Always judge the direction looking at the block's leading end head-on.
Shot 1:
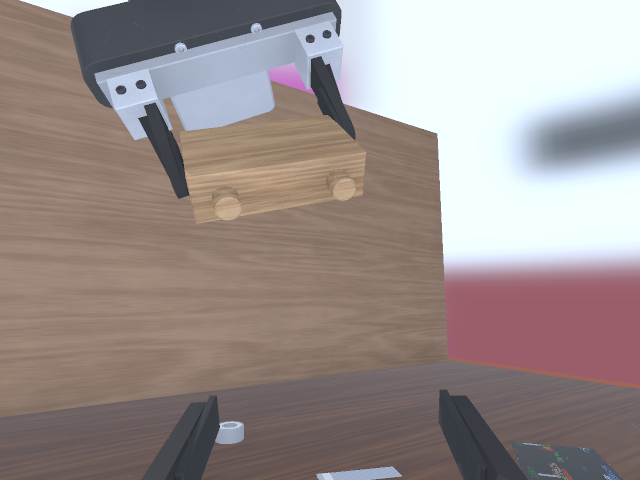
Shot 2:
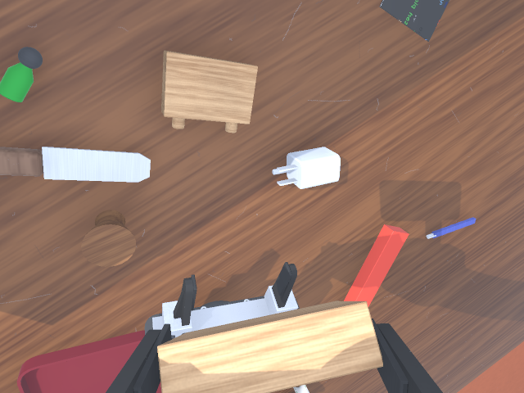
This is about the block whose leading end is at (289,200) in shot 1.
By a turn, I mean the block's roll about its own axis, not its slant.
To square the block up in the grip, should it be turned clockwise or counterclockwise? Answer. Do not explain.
Counterclockwise
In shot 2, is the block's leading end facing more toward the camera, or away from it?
Away
